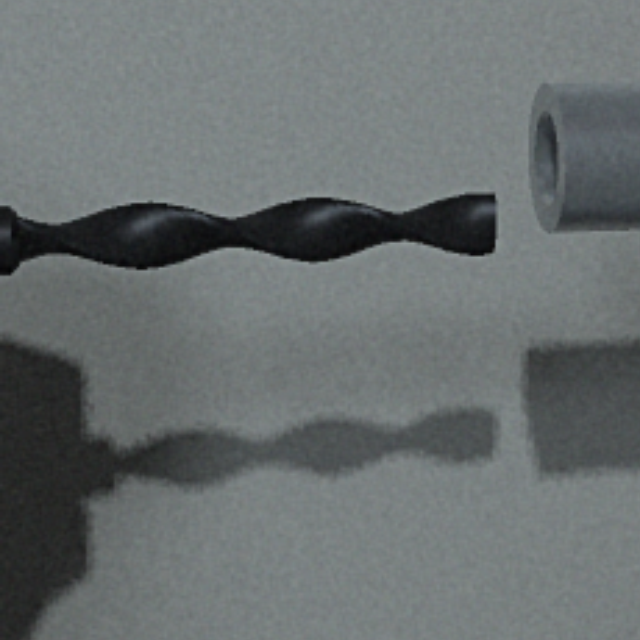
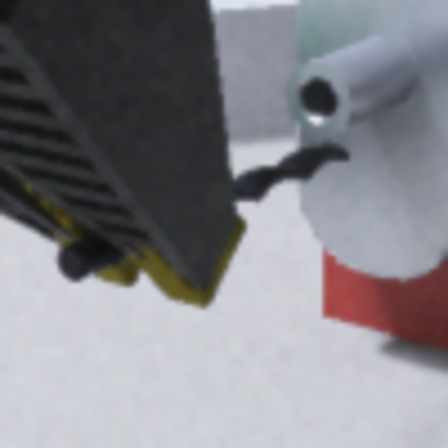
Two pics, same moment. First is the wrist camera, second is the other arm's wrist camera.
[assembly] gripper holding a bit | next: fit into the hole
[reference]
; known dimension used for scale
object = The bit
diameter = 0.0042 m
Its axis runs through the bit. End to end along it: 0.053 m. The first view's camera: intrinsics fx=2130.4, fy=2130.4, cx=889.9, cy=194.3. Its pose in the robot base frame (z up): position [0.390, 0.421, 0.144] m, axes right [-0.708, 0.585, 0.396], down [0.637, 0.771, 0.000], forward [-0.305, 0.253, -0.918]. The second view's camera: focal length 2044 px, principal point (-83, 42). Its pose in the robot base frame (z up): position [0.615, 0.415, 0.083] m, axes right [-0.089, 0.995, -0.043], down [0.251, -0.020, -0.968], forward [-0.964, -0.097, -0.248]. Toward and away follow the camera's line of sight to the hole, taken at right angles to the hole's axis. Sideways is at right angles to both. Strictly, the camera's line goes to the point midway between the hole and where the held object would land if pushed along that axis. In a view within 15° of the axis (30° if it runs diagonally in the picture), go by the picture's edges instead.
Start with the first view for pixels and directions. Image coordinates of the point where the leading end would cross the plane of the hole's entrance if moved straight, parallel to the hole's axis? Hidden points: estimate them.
(527, 222)
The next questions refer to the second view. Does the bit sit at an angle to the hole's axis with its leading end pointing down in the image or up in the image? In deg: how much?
Down, 1°
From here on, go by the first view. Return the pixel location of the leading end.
(493, 223)
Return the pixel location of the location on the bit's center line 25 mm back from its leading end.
(91, 237)
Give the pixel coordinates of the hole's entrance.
(546, 157)
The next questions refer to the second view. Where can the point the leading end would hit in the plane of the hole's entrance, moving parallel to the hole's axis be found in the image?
(346, 146)
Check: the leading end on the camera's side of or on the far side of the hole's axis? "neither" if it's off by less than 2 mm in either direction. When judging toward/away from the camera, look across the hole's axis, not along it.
neither
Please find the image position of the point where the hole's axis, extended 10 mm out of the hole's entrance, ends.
(273, 118)
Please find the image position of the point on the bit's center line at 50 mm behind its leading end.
(87, 256)
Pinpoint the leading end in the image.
(336, 151)
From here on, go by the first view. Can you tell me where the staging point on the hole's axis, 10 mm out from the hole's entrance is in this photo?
(389, 161)
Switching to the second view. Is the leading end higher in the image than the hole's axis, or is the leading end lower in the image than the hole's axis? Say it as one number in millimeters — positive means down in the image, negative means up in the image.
7
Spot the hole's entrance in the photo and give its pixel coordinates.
(317, 99)
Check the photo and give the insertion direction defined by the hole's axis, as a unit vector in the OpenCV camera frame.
[0.68, -0.21, 0.70]
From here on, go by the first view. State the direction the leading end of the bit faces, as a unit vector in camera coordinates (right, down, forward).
[0.91, -0.03, 0.42]
